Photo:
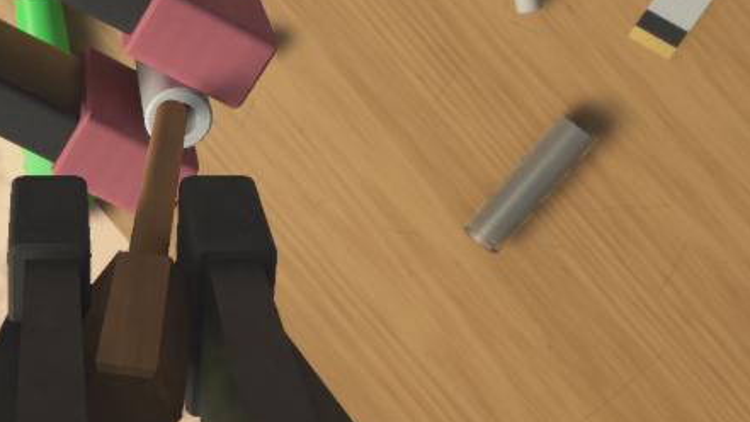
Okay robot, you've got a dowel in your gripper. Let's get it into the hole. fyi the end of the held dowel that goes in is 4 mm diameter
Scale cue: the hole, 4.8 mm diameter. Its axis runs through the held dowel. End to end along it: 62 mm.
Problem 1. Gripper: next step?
Swing the dowel's tail end 8° to the right and 3° away from the viewer, pivoting on its tip. Move the dowel 1 mm to the right and 2 mm away from the viewer. Then push it straight in.
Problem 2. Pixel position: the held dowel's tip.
(171, 113)
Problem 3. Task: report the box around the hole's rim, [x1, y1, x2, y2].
[160, 102, 198, 136]
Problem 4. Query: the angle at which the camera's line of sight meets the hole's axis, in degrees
25
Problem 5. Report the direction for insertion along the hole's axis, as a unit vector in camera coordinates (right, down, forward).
[0.00, -0.41, 0.91]
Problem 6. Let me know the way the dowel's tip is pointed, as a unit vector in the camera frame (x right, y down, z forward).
[0.15, -0.39, 0.91]
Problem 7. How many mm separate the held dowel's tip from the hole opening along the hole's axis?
2 mm
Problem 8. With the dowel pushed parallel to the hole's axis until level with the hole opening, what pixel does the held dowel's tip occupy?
(170, 106)
